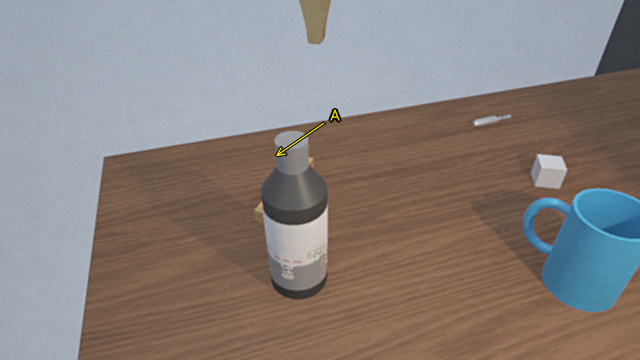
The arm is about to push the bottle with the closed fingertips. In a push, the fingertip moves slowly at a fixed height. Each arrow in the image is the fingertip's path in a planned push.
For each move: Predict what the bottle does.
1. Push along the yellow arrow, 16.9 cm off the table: It starts to tip over.
